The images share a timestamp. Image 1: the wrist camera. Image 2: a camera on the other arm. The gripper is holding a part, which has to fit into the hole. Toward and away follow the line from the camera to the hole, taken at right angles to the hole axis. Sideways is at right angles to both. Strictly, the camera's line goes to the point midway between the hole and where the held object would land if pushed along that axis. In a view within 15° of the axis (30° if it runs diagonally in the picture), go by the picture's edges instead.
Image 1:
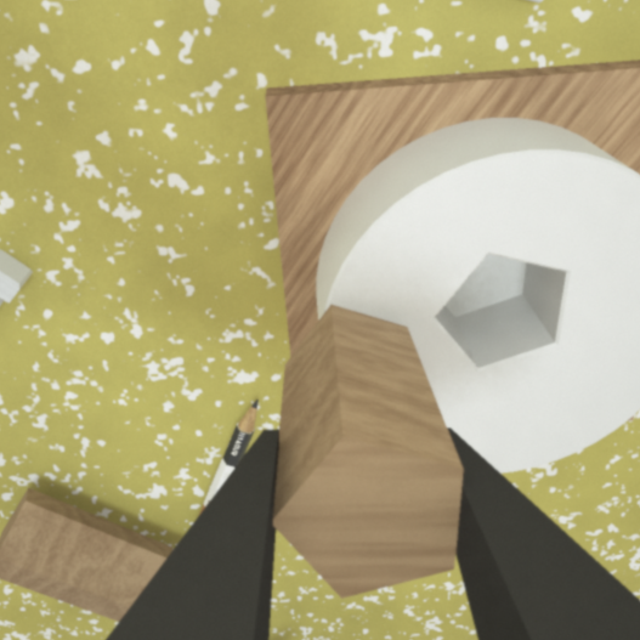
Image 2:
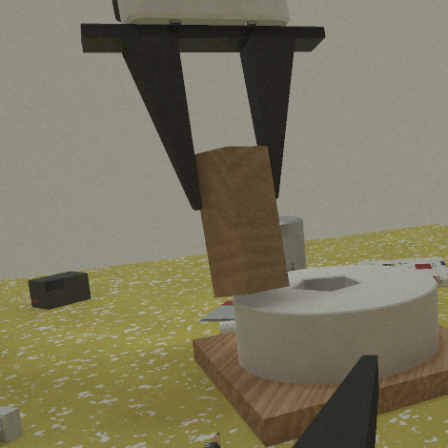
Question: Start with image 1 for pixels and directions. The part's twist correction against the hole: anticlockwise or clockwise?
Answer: The twist correction is anticlockwise.

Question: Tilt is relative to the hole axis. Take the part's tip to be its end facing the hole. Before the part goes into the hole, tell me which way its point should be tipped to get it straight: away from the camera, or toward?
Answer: Toward

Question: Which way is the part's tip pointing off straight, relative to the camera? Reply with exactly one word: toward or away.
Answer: away

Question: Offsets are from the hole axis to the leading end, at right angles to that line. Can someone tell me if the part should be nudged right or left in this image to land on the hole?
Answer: It should be nudged right.

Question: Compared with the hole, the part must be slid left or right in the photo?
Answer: Right

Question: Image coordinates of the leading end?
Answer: (351,363)

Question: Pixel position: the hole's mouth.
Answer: (505,313)

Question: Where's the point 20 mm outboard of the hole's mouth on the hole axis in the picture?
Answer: (528,353)

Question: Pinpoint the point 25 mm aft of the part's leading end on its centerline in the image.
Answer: (357,406)

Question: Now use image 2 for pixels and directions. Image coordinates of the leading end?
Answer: (253,291)

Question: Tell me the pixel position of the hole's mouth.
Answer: (327,282)

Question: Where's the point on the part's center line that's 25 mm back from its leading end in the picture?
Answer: (245,240)

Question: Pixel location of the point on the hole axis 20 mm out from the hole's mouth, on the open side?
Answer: (324,246)

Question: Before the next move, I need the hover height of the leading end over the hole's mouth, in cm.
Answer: 0.45

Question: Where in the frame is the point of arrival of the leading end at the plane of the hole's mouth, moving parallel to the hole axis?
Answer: (254,299)

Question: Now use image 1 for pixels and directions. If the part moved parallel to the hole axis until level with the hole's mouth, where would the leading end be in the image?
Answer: (350,355)
